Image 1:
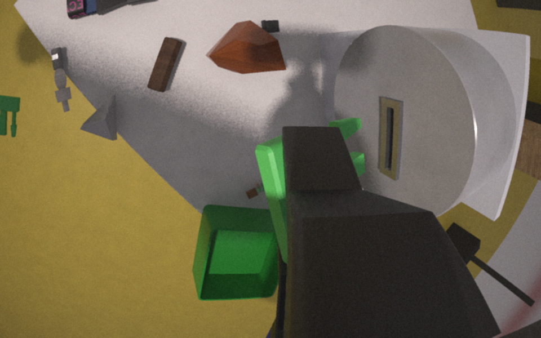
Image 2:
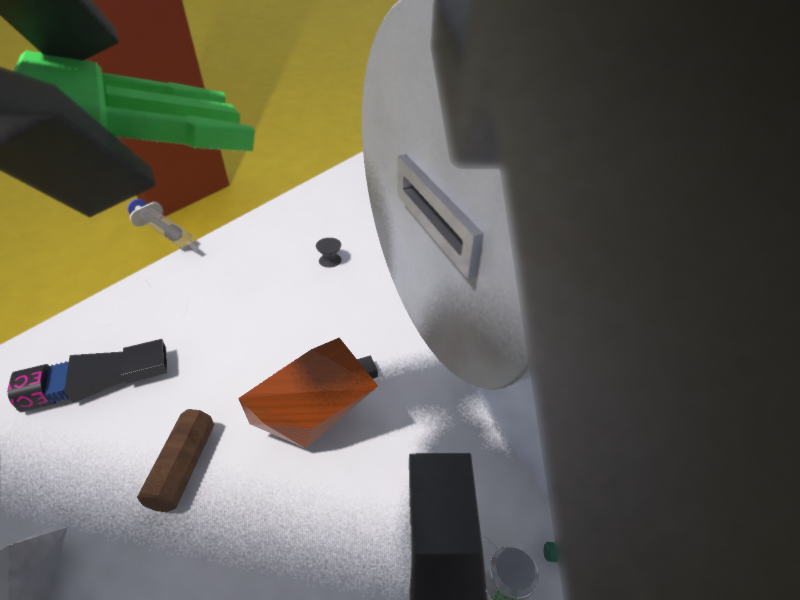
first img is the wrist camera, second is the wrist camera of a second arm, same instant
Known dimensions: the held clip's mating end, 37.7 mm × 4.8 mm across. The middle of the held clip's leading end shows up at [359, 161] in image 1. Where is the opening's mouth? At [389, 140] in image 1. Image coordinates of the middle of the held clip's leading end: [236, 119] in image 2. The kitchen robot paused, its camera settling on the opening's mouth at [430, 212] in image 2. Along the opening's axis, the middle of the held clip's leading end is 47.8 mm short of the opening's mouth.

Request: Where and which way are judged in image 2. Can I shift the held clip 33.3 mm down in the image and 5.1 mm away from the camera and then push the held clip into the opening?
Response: No. Tilt the held clip's rear end 15 degrees down in the image and 10 degrees away from the camera, pivoting on its leading end. Turn it 6 degrees clockwise, as seen from its rear end. Then make that move, and guide it straight in.
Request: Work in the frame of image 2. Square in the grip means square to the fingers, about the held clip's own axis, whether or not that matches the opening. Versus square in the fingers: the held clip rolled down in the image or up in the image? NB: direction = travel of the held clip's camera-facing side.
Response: up
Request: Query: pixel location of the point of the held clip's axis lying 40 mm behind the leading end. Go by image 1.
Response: [281, 212]
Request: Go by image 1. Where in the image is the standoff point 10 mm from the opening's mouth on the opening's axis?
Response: [376, 143]
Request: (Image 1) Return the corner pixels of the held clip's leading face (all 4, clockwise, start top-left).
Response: [349, 117], [360, 118], [367, 201], [358, 198]
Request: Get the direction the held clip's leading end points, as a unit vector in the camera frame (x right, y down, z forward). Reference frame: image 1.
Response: [0.77, -0.39, 0.51]
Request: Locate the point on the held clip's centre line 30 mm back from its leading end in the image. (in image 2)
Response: [87, 98]
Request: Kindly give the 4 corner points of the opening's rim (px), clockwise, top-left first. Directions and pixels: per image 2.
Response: [403, 174], [463, 240], [461, 257], [402, 190]
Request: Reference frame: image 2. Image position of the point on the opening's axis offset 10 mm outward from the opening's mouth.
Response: [399, 220]
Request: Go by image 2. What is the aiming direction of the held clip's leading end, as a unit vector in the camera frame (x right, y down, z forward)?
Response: [0.85, -0.05, 0.52]
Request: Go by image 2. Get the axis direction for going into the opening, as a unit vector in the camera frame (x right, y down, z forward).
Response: [0.91, -0.27, 0.31]
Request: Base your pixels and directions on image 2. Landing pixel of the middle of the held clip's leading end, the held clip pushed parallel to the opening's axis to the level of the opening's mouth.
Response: [416, 90]
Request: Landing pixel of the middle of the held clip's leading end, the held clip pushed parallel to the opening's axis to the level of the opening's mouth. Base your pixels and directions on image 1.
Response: [434, 135]
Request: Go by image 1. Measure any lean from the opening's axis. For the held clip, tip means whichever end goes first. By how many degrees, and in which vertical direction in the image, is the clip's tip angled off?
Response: 10° up
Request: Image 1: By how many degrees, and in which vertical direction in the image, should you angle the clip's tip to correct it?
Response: 10° down
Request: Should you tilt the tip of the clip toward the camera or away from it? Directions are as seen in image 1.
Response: toward
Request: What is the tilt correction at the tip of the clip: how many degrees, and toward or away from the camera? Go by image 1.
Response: 15° toward the camera
